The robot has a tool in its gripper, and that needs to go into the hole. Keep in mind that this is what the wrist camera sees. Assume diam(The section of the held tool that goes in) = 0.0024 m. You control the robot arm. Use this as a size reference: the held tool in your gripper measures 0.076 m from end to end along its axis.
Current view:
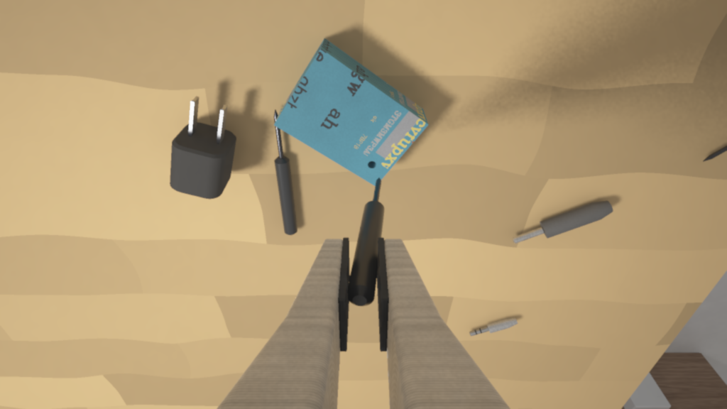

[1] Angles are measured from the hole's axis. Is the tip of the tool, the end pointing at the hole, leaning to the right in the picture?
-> Yes
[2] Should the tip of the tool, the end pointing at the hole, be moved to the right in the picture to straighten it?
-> No
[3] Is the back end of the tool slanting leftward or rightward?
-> It slants leftward.
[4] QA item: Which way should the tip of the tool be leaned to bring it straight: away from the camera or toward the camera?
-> The tip should be leaned 6° toward the camera.
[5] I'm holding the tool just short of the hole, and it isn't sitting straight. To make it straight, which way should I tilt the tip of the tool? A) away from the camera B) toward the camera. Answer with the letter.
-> B
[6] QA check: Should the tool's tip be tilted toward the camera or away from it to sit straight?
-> The tip should be tilted 6° toward the camera.
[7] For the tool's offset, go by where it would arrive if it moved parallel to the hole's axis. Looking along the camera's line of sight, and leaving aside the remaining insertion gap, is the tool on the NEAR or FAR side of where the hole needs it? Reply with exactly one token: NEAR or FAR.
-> NEAR
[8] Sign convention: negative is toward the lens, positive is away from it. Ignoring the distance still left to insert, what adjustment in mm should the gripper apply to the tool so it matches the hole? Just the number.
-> 3.3
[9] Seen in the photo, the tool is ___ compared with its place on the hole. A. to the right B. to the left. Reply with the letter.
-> A
